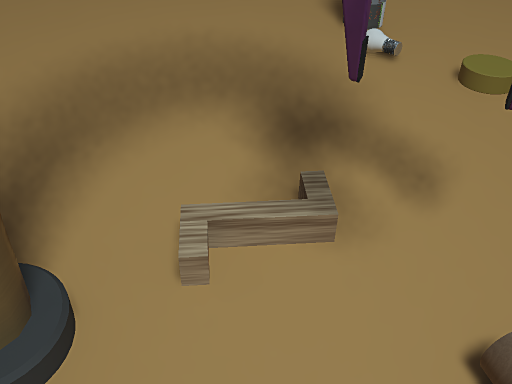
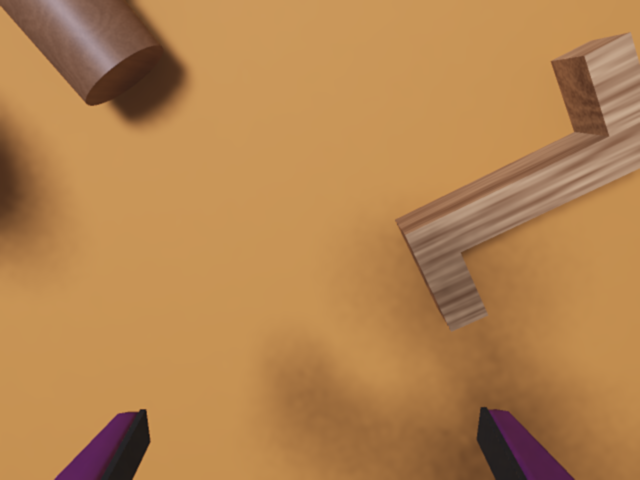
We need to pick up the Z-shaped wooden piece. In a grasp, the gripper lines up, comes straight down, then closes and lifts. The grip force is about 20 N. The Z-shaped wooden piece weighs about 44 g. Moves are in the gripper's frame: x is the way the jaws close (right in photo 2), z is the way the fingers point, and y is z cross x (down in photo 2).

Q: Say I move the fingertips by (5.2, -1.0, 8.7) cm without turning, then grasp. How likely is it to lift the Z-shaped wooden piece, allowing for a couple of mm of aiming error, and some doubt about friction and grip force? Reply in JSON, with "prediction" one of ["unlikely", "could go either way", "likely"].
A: {"prediction": "could go either way"}

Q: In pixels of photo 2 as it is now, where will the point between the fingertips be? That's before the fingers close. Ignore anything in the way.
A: (439, 261)
